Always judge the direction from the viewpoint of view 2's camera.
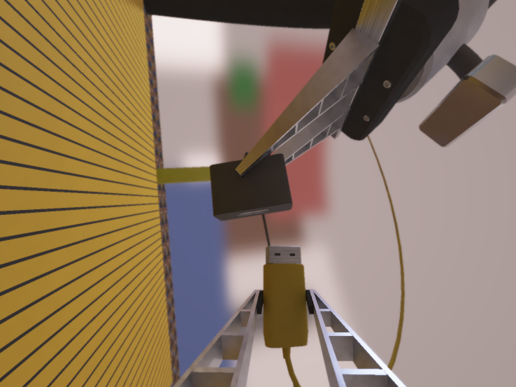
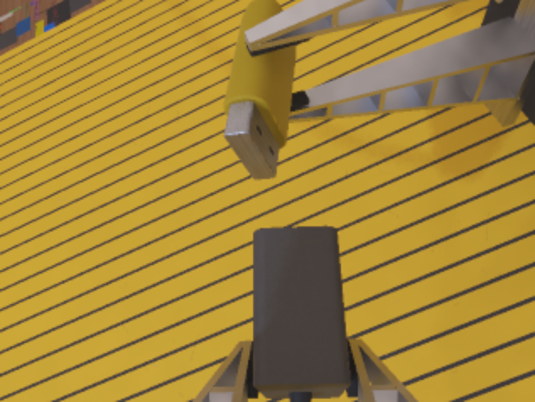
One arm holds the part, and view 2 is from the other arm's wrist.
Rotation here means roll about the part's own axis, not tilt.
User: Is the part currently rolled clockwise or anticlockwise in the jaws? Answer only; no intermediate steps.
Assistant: anticlockwise
